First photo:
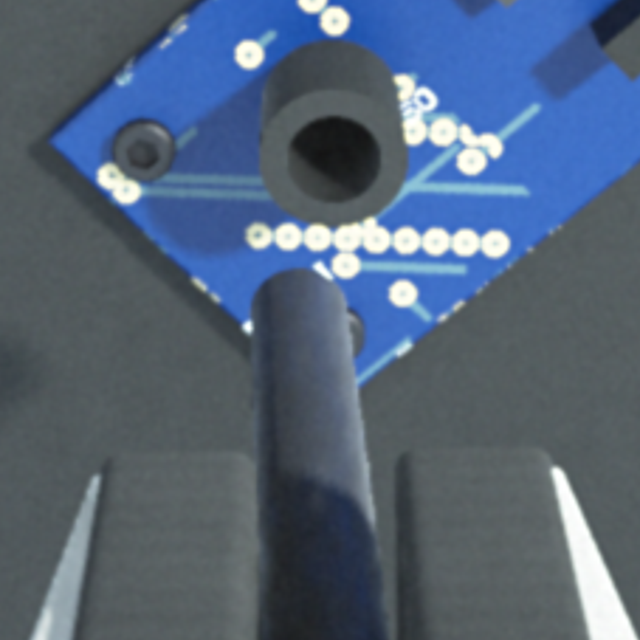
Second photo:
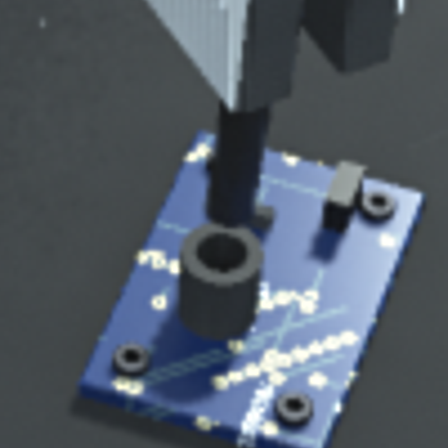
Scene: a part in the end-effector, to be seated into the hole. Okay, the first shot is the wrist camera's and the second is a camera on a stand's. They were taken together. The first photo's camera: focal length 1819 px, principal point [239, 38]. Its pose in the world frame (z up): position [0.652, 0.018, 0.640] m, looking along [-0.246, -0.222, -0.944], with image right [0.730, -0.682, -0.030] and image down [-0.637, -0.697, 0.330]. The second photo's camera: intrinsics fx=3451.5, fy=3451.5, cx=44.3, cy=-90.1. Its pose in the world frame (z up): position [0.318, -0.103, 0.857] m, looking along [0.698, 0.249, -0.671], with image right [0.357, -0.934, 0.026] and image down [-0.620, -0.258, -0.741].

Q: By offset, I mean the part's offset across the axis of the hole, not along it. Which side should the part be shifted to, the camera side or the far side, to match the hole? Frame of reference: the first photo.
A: The camera side, 4.8 mm.

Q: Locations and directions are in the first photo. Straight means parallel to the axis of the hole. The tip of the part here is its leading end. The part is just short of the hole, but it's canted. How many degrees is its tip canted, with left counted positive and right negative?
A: +2°

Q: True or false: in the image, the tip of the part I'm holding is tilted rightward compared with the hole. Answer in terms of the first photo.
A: False

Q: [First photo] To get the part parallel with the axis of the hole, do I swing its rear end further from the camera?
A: no
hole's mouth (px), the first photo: [333, 159]
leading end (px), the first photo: [298, 310]
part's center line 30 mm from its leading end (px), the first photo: [321, 599]
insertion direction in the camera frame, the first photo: [0.03, -0.33, 0.94]
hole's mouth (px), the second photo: [222, 252]
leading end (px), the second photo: [229, 209]
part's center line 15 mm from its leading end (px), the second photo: [242, 129]
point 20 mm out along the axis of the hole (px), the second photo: [231, 147]
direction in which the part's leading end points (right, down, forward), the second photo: [-0.08, 0.73, 0.68]
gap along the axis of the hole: 14.4 mm
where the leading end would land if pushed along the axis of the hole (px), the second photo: [222, 284]
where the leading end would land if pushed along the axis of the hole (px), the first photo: [298, 220]
